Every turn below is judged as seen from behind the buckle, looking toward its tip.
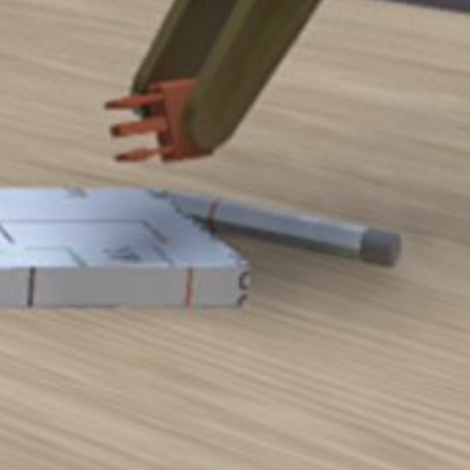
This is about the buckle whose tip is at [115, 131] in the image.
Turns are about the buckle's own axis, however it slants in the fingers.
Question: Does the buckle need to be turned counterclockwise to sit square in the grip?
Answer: Yes
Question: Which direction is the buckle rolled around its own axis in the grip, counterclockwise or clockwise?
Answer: Clockwise
